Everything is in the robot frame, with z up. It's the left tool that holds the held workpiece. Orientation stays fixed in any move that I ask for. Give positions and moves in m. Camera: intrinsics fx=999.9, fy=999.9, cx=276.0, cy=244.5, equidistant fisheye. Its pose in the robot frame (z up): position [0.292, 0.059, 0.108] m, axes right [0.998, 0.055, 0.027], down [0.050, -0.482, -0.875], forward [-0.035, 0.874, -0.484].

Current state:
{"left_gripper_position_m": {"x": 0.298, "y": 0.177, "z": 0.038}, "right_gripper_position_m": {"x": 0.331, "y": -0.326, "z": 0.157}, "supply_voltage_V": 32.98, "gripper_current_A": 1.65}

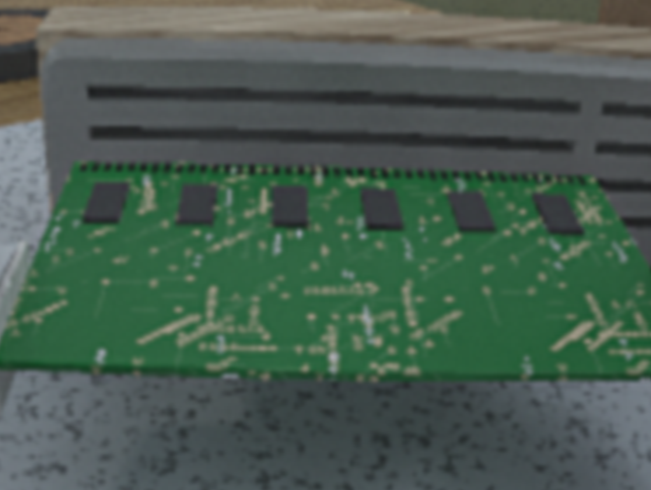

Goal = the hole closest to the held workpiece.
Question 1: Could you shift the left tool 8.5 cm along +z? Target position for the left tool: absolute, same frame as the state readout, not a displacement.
{"x": 0.298, "y": 0.177, "z": 0.123}
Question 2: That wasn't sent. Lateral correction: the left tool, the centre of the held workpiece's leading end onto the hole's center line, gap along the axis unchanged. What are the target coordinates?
{"x": 0.298, "y": 0.177, "z": 0.038}
